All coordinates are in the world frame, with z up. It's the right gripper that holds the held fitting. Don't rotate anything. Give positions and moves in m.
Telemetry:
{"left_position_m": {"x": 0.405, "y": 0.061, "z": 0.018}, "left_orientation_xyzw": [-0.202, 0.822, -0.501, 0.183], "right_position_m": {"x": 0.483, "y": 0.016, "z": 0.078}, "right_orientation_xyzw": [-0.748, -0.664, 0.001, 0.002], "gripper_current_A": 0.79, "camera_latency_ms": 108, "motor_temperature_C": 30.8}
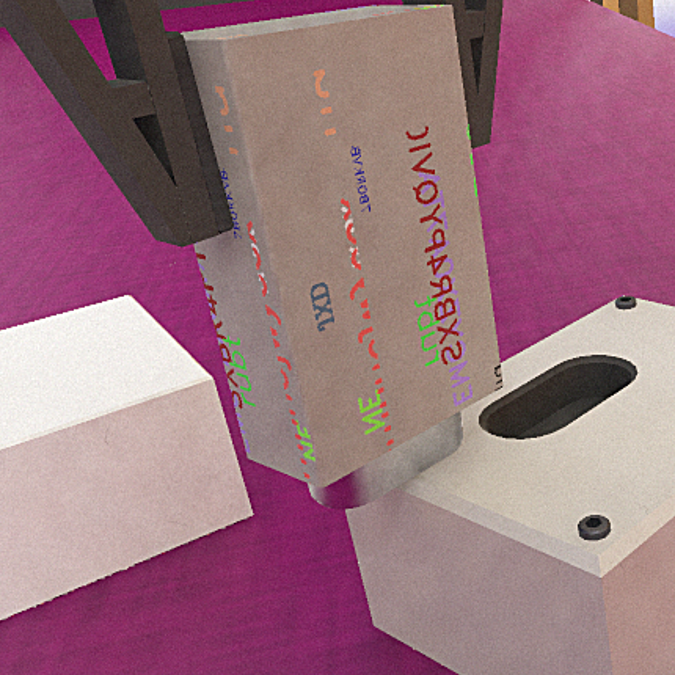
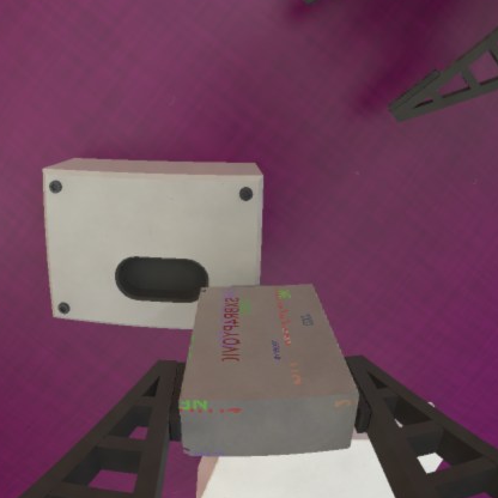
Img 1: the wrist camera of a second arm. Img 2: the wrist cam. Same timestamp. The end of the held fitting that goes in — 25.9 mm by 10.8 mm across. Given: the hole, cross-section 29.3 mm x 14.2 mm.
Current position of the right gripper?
{"x": 0.483, "y": 0.016, "z": 0.078}
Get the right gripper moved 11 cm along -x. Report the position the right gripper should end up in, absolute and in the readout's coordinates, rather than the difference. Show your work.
Now at {"x": 0.483, "y": 0.016, "z": 0.078}
Move by {"x": -0.110, "y": 0.000, "z": 0.000}
x: 0.483 - 0.110 = 0.373
y: 0.016 + 0.000 = 0.016
z: 0.078 + 0.000 = 0.078
So: {"x": 0.373, "y": 0.016, "z": 0.078}
